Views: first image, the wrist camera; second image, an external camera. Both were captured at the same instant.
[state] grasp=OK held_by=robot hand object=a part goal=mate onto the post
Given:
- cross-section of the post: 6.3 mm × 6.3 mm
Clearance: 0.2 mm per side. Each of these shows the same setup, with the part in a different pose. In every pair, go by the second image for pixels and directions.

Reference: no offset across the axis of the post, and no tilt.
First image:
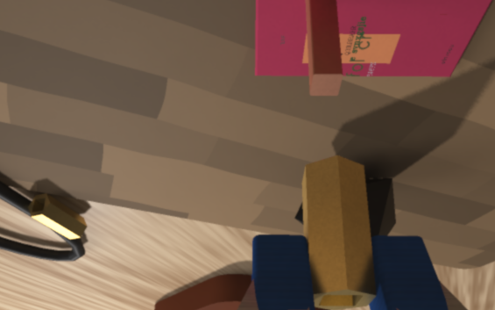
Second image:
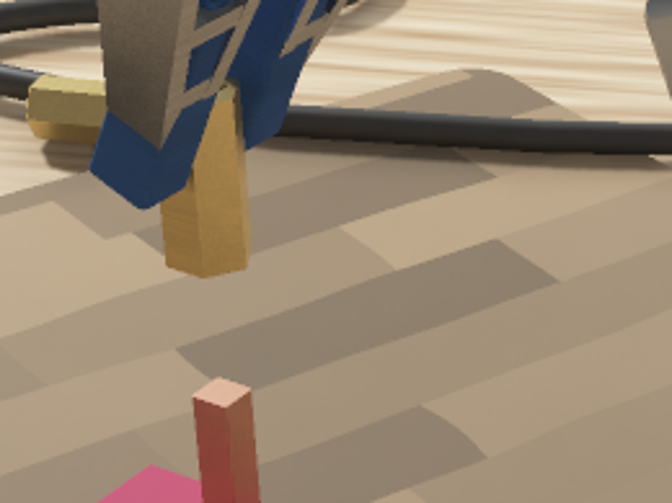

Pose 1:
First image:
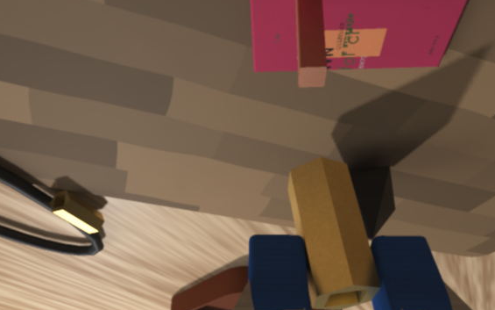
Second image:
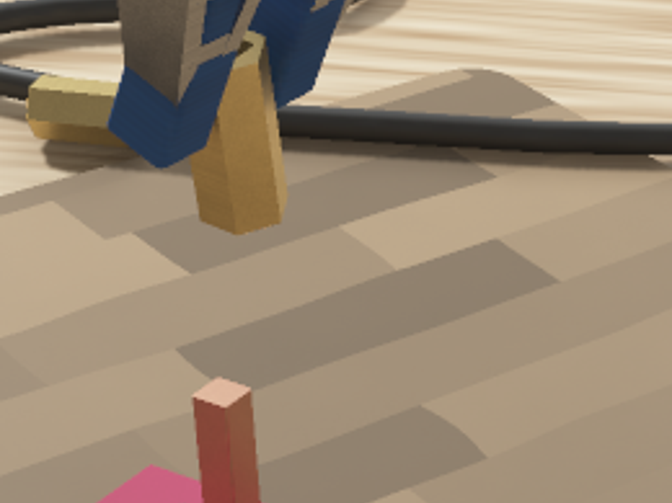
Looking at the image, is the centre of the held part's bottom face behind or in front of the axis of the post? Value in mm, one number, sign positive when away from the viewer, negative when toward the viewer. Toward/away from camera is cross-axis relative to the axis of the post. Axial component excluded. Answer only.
-3

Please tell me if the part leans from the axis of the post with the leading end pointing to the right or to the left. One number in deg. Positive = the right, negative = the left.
4

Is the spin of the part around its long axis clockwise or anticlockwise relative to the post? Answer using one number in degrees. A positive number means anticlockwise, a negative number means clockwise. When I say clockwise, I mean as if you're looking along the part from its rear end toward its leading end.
-3

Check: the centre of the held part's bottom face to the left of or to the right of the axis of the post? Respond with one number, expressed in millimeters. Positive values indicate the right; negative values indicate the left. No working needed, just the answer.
5

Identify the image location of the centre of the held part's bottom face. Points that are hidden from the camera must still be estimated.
(244, 210)

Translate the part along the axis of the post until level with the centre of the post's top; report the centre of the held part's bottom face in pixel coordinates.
(260, 400)

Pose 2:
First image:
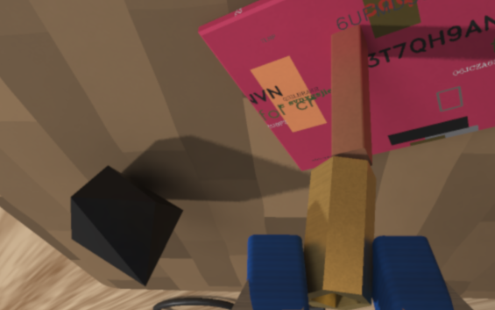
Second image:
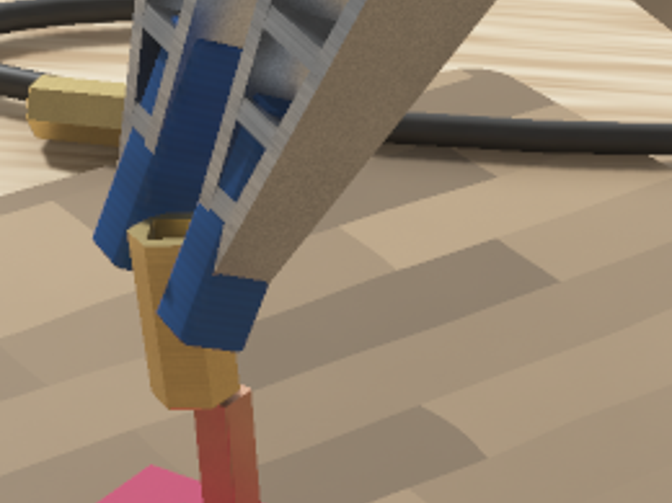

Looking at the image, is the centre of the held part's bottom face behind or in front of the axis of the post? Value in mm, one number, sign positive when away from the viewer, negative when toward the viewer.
0

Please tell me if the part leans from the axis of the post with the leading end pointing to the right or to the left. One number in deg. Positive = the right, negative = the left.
2

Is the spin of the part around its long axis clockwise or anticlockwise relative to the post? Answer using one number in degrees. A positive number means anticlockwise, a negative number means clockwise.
30

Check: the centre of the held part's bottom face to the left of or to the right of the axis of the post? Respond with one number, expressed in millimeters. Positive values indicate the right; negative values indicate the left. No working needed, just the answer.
-4

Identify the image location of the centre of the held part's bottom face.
(196, 392)

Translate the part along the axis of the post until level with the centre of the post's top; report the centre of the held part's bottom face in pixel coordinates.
(196, 395)
